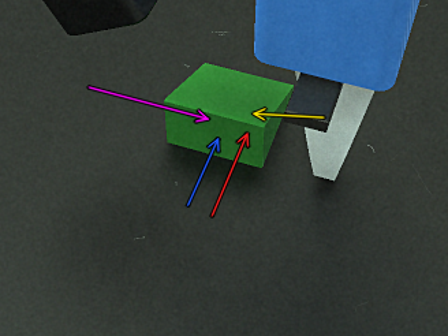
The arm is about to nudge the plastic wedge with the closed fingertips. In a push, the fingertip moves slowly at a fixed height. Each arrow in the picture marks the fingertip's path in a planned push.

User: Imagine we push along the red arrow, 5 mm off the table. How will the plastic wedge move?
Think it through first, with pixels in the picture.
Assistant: The push goes from (212, 215) to (247, 134).
In the picture, it goes mostly up.
The center of mass is at (227, 111). Projected to the push's height, it's at (227, 118).
The push's line passes right of the center of mass.
Pushing up, right of the center of mass, turns it counterclockwise.
Answer: It slides, and turns counterclockwise by about 15° (seen from above).
